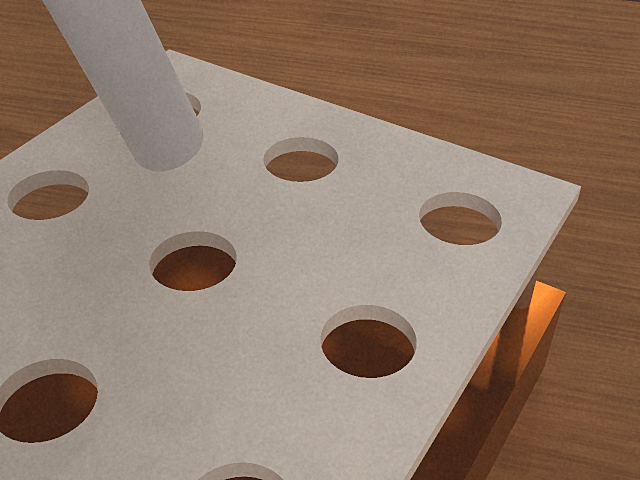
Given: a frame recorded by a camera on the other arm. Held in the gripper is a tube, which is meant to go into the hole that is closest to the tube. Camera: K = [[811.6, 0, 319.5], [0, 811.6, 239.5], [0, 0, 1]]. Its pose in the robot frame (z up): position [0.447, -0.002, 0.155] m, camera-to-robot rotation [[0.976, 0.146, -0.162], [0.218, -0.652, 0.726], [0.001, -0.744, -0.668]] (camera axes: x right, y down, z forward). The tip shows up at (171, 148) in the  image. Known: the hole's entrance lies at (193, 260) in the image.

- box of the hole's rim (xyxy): [149, 231, 236, 290]
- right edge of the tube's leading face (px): (202, 137)
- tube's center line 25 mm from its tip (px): (99, 12)
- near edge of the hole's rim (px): (197, 290)
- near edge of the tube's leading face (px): (174, 168)
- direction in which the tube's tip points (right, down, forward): [0.26, 0.65, 0.71]
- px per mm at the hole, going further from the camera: 3.8
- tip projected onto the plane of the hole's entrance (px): (188, 261)
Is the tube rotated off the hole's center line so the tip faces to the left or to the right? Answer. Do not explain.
right
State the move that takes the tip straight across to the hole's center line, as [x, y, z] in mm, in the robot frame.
[0.8, 0.5, 0.0]
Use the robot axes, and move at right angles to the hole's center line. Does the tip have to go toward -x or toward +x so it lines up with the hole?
+x
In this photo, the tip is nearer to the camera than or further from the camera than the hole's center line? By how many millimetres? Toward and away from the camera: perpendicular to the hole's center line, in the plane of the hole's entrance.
nearer, 0.1 mm
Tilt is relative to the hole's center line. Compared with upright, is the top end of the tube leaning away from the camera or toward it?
toward
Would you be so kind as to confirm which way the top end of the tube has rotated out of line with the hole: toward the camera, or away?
Toward
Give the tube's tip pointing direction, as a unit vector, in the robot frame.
[0.23, 0.15, -0.96]
